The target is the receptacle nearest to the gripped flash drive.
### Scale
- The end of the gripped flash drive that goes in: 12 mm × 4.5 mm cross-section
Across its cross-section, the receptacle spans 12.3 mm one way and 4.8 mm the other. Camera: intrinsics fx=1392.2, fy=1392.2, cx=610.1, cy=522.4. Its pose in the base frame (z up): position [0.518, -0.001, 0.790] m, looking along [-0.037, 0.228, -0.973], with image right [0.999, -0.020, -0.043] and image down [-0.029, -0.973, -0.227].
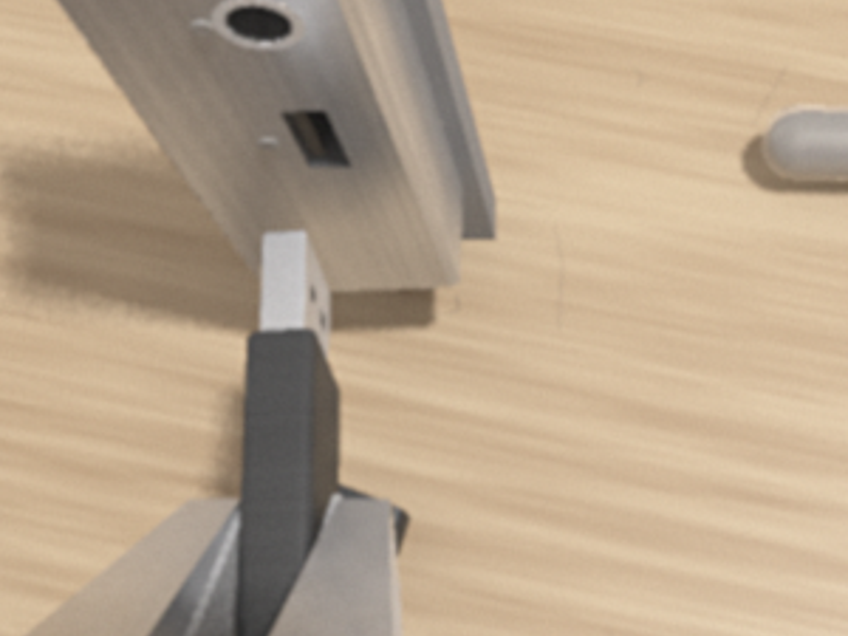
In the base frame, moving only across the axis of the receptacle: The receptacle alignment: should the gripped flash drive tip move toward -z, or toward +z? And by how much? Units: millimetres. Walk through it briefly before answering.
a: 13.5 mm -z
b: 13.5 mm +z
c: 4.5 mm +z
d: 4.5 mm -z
Move to the right ≈ 1.7 mm, along [0.97, 0.00, -0.26]
Move away from the viewer ≈ -5.1 mm, along [-0.26, 0.00, -0.97]
z: 1.7 × -0.26 + -5.1 × -0.97 = 4.5 mm
So: c

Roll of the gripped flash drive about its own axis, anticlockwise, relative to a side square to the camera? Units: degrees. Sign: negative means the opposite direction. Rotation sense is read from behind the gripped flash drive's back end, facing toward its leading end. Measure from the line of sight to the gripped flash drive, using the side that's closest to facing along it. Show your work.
Across its leading end, its midline runs from [276, 264] to [318, 261]
Square to the camera, that would run from [275, 261] to [318, 264]
So it's rolled about 13° anticlockwise
So: 13

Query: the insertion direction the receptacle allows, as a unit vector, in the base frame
[0.00, 1.00, 0.00]

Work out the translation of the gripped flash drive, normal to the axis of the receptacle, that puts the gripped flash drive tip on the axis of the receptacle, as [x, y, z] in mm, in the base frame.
[3.0, 0.0, 4.5]

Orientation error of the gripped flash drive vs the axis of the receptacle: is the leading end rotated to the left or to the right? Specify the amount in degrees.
1° left

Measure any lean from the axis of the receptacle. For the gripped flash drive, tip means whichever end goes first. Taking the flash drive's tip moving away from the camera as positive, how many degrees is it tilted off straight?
10°

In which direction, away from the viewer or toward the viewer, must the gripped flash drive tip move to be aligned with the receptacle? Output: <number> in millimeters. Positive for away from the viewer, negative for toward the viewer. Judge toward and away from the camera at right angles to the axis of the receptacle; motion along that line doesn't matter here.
-5.1
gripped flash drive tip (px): [297, 263]
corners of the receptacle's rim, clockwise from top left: [279, 111], [325, 109], [352, 167], [309, 169]
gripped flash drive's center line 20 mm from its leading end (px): [293, 430]
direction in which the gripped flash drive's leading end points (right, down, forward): [-0.07, -0.92, 0.38]
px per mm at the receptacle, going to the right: 9.7

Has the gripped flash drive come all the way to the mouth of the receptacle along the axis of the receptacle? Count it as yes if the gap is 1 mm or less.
no
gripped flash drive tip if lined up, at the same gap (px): [314, 244]
